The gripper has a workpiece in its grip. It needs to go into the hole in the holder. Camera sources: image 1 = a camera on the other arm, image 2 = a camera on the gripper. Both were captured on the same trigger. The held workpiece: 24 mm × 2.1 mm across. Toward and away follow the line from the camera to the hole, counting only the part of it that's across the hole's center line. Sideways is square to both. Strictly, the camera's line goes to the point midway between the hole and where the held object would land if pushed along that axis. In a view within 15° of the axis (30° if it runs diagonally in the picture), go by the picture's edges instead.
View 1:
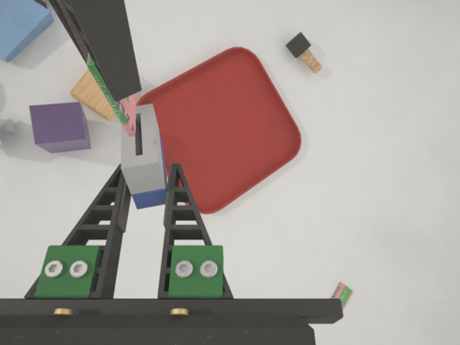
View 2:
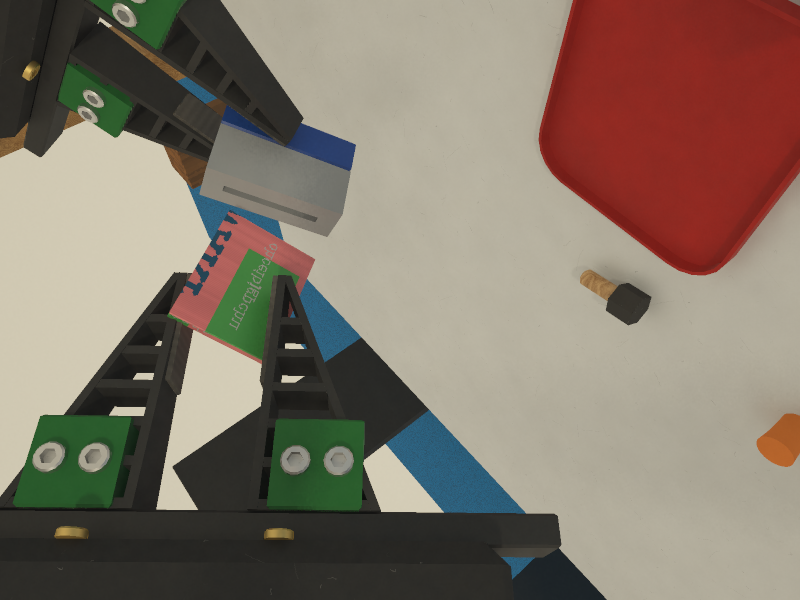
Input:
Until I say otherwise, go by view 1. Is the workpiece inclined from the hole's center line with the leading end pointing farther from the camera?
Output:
yes
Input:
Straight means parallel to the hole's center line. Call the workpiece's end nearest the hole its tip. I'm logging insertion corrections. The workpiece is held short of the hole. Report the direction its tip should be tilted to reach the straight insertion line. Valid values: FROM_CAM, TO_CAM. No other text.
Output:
TO_CAM
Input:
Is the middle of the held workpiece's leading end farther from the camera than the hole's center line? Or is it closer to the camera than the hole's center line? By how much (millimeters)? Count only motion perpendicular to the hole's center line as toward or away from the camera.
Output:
2 mm farther
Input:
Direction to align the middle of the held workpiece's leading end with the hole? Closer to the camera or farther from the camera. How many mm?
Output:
2 mm closer
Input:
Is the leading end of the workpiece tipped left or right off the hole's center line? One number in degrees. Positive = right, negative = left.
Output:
8
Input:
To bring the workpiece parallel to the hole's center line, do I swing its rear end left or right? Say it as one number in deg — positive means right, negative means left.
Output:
8
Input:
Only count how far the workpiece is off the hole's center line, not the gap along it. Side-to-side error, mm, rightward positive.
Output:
1 mm
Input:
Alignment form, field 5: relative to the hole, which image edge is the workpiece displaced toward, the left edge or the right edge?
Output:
Right edge
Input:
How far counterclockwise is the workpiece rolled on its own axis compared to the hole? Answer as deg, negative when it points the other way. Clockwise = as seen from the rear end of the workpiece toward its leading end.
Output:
-6
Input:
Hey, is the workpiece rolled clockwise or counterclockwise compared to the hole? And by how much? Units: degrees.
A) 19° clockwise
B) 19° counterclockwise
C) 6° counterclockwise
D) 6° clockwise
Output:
D
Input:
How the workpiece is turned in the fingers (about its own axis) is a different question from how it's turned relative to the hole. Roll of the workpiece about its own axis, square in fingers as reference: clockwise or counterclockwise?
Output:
clockwise
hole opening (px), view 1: [138, 133]
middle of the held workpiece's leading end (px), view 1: [133, 110]
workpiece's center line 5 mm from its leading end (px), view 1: [128, 100]
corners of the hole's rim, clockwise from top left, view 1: [134, 113], [140, 112], [142, 154], [135, 155]
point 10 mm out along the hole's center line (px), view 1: [131, 111]
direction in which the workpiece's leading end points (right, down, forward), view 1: [0.11, 0.51, 0.85]
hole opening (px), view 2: [271, 204]
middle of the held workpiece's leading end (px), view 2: [272, 236]
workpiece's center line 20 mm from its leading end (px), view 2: [240, 298]
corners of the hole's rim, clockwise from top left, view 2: [224, 185], [317, 217], [315, 222], [222, 190]
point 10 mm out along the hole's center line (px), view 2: [262, 237]
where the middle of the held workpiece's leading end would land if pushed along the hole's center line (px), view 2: [279, 208]
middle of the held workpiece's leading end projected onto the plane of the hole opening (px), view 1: [138, 129]
